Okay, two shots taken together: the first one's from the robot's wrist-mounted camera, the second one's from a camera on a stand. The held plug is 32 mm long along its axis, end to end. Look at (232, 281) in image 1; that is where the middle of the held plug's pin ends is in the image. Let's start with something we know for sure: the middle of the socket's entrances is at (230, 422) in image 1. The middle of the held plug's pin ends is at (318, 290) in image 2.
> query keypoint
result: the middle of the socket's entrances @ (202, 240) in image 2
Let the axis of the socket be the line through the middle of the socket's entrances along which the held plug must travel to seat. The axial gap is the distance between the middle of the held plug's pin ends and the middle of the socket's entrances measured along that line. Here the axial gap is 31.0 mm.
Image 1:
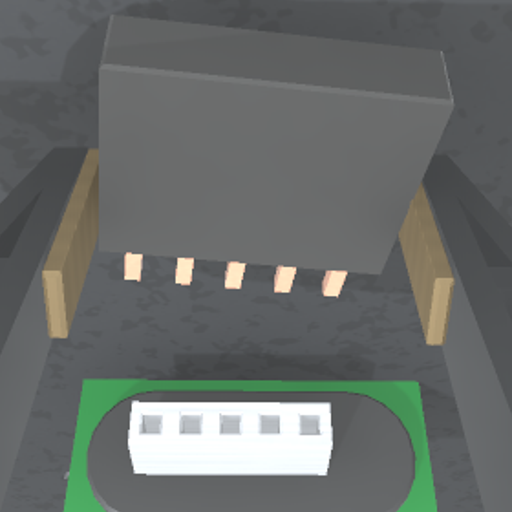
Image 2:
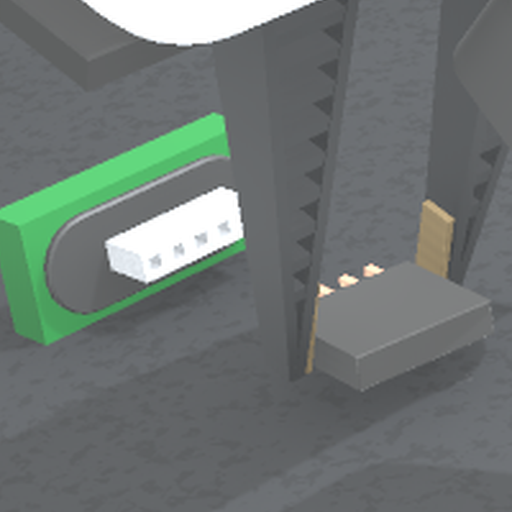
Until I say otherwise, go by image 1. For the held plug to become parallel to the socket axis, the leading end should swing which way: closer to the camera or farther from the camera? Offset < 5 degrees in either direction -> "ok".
ok
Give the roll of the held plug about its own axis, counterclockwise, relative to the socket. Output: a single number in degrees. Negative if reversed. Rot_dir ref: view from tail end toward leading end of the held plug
-1
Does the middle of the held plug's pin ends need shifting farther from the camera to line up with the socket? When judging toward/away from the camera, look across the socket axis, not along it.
no
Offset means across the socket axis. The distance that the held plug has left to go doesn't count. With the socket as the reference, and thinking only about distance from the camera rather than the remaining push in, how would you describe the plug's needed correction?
Closer to the camera
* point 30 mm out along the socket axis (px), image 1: (229, 299)
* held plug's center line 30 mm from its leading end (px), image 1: (277, 71)
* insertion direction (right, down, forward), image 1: [-0.02, 0.70, 0.71]
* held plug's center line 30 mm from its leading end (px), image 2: (421, 342)
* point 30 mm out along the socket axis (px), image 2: (314, 280)
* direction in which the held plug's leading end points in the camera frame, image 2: [-0.61, -0.33, 0.72]
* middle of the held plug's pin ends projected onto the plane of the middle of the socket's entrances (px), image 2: (203, 249)
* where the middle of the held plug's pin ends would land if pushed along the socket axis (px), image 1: (233, 411)
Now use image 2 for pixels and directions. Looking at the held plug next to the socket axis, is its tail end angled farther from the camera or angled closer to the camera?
closer
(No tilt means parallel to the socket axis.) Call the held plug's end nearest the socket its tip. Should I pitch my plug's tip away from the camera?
No.
